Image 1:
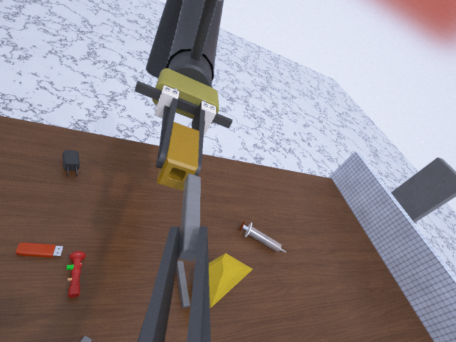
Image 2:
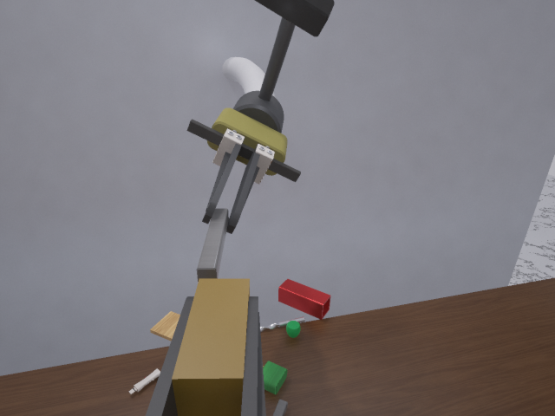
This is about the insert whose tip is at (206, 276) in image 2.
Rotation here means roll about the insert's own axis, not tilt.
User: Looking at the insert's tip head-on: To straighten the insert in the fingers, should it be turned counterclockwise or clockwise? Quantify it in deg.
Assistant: 25.5 degrees clockwise

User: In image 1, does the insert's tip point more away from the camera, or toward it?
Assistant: away
